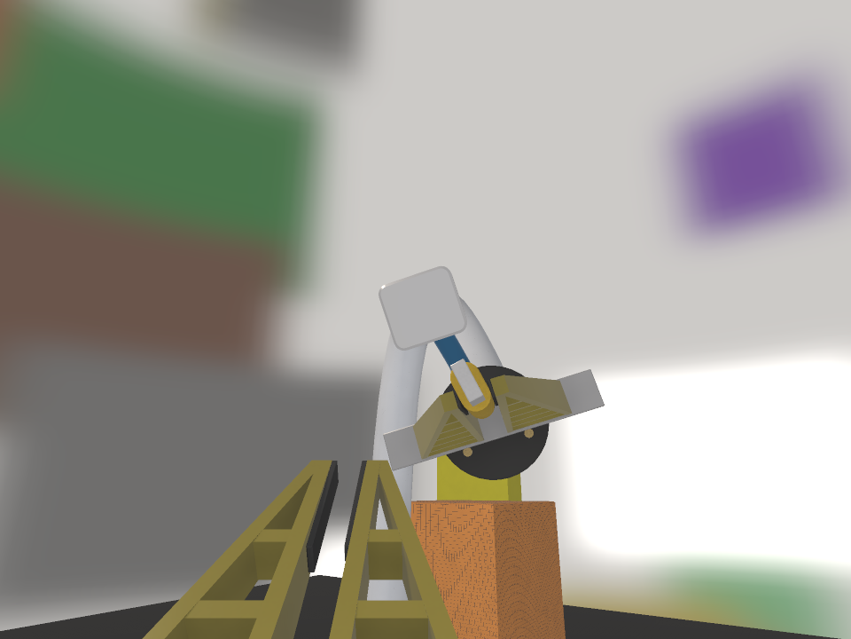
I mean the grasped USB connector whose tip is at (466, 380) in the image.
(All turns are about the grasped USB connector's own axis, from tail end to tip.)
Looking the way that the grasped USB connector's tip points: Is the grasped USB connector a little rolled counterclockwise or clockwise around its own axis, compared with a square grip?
clockwise
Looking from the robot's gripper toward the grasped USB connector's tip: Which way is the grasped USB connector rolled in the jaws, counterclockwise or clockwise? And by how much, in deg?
clockwise, 10.6 degrees
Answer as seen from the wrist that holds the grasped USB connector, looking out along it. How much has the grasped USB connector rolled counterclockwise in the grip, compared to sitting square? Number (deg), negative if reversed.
-10.6
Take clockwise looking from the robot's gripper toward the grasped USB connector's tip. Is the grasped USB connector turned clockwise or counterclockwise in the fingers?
clockwise
